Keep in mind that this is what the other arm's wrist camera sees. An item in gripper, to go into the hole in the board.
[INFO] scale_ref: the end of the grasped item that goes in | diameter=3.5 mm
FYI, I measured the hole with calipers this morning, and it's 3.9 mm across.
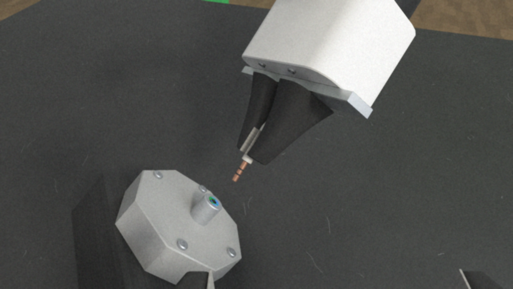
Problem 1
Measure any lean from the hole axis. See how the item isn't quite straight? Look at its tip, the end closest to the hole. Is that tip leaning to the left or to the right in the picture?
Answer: Right
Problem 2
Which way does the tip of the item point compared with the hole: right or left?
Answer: Right
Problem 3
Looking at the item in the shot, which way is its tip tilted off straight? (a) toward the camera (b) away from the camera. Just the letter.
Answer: a
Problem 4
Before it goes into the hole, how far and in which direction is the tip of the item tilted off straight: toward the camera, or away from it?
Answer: 14.1° toward the camera
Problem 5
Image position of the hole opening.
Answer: (213,201)
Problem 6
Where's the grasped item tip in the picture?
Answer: (234,180)
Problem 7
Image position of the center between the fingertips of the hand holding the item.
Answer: (250,156)
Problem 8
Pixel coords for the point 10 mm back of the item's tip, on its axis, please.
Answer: (242,166)
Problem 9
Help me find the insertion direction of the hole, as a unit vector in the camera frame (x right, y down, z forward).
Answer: [-0.66, 0.71, 0.25]
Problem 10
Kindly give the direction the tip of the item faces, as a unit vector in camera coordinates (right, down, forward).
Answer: [-0.53, 0.85, 0.00]
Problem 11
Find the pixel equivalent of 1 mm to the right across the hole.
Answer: 1.6
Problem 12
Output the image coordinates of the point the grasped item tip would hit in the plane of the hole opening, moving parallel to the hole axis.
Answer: (214,201)
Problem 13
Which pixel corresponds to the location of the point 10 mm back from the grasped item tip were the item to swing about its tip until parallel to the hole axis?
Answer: (244,169)
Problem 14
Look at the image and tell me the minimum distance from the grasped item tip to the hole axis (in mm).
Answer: 0.6 mm
